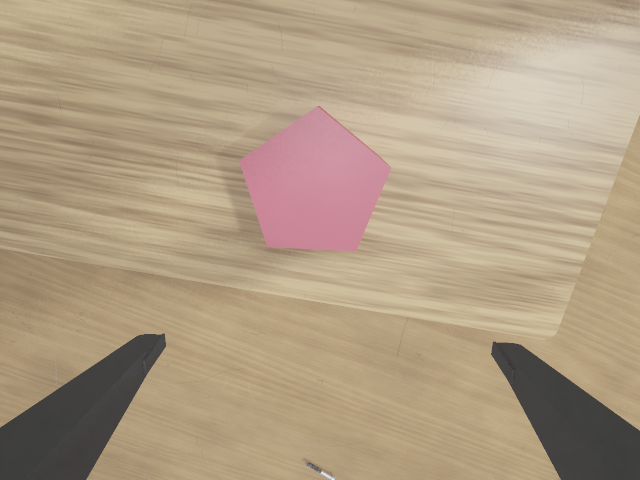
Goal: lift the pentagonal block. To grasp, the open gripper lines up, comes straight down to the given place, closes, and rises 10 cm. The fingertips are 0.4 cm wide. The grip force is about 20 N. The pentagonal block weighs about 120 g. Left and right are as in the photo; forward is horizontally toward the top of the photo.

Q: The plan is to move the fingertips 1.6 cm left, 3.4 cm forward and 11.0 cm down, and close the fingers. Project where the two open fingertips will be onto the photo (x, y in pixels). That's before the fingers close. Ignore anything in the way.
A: (207, 170) and (392, 173)

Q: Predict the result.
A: It's held firmly, and lifts cleanly.

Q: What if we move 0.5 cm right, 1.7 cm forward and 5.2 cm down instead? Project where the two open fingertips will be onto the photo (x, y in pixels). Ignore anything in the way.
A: (221, 234) and (462, 238)

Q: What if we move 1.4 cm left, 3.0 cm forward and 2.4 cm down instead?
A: (140, 219) and (432, 225)

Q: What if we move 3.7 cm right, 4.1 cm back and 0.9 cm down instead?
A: (297, 435) and (580, 443)

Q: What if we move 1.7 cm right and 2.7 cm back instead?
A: (228, 418) and (536, 426)

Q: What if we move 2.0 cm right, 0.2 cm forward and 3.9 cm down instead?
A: (255, 282) and (509, 287)

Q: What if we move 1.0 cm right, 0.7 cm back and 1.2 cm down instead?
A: (211, 340) and (506, 347)
